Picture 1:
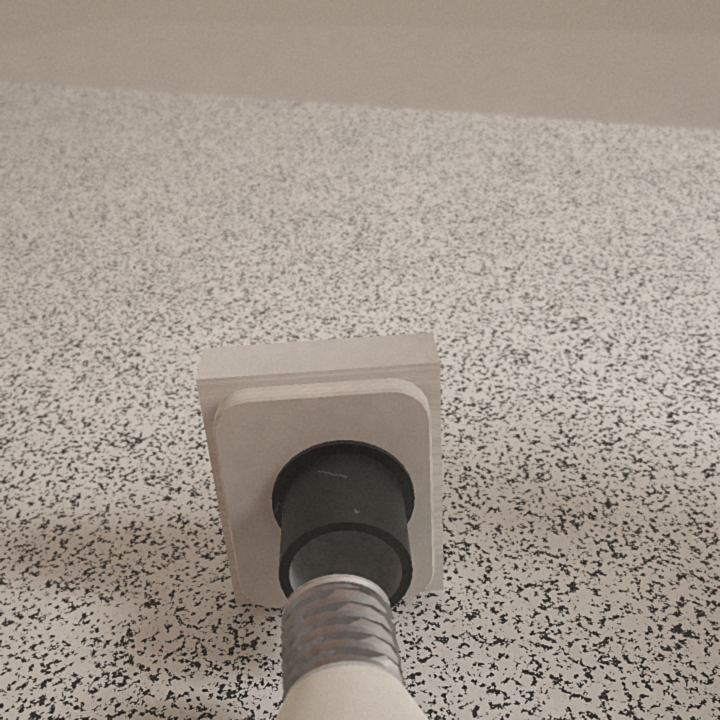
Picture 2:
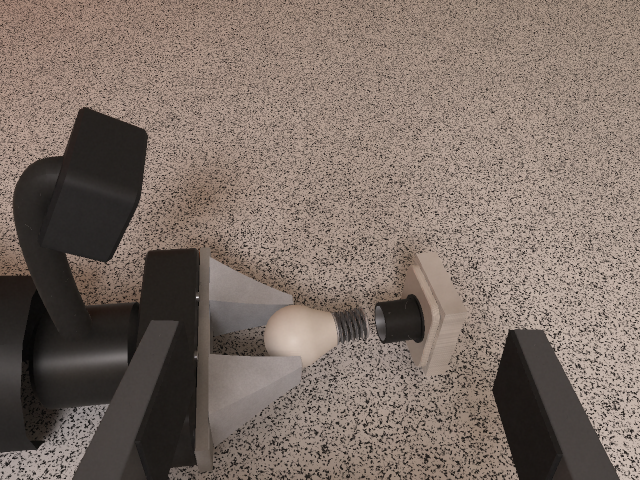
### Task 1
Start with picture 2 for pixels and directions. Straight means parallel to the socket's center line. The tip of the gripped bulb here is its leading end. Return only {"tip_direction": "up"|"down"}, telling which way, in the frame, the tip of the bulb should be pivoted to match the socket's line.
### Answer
{"tip_direction": "down"}
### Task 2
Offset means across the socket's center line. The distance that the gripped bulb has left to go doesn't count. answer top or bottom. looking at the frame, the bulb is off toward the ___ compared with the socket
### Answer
top
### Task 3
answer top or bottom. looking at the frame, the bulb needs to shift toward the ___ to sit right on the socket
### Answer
bottom
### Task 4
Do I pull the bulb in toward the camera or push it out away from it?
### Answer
Pull it in toward the camera, 0.8 mm.
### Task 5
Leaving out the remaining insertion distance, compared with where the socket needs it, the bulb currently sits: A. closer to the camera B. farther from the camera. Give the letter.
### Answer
B
